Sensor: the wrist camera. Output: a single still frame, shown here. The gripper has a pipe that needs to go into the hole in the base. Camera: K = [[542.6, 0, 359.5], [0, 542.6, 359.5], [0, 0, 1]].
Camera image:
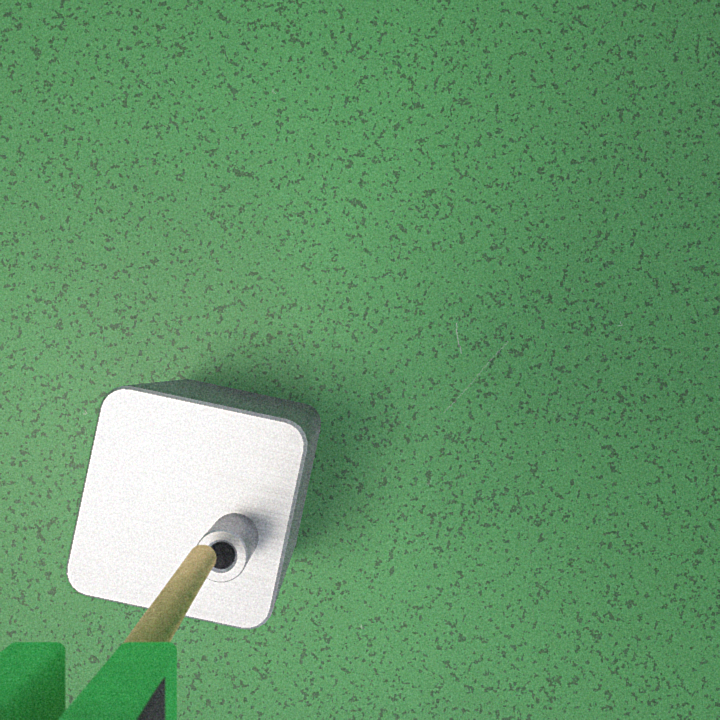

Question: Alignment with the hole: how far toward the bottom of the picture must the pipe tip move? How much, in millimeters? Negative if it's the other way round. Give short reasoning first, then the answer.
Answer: Tip at (202, 558), hole at (220, 556)
Gap along the axis ≈ 6.9 mm
Pushed straight in, it lands at (210, 547)
Its miss has a component of 8.9 px toward the top of the picture
Scale that way ≈ 4.19 px/mm
Offset = 8.9 / 4.19 = 2.1 mm
Final answer: 2.1

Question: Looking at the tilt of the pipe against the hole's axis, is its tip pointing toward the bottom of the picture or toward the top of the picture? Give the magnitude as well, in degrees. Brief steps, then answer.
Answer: Tip at (202, 558)
30 mm back along its center line: (157, 626)
If it were straight, that would be at (151, 622)
The difference has a component of 4.6 px toward the bottom of the picture
At about 5.86 px/mm, that's 4.6 / 5.86 = 0.8 mm
Its rear end leans asin(0.8 / 30) = 2° that way, so its tip points toward the top of the picture
Final answer: 2 degrees up

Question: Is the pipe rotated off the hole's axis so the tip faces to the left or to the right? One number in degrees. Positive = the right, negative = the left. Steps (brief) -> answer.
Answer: Tip at (202, 558)
30 mm back along its center line: (157, 626)
If it were straight, that would be at (151, 622)
The difference has a component of 6.3 px to the right
At about 5.86 px/mm, that's 6.3 / 5.86 = 1.1 mm
Its rear end leans asin(1.1 / 30) = 2° that way, so its tip points to the left
Final answer: -2

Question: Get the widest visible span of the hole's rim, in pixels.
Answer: 28

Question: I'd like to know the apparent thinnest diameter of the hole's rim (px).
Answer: 28

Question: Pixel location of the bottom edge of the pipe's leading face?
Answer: (202, 571)

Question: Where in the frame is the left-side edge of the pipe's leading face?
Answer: (188, 558)

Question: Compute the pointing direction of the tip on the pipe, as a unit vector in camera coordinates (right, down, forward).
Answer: [-0.04, -0.03, 1.00]
